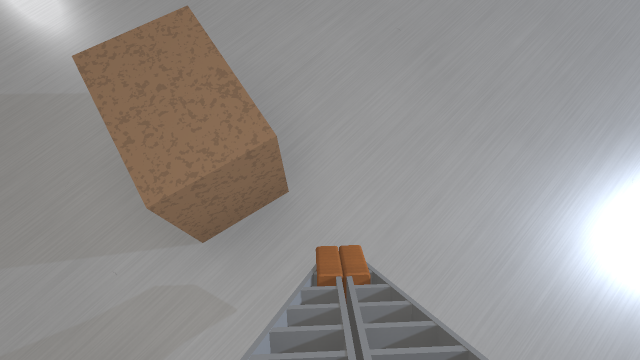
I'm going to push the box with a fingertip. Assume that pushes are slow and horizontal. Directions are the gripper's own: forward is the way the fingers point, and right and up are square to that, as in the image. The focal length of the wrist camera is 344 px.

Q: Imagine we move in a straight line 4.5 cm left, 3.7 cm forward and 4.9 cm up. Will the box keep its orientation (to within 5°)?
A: No.

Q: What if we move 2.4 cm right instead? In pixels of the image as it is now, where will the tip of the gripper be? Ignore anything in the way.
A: (398, 263)

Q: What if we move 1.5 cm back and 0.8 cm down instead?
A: (342, 306)
